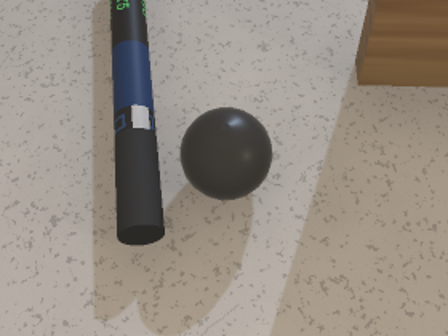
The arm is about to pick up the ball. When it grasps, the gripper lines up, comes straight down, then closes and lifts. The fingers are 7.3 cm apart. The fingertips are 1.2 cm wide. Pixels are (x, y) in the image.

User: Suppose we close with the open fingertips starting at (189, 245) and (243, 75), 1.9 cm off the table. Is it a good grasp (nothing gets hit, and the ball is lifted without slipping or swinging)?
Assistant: Yes.
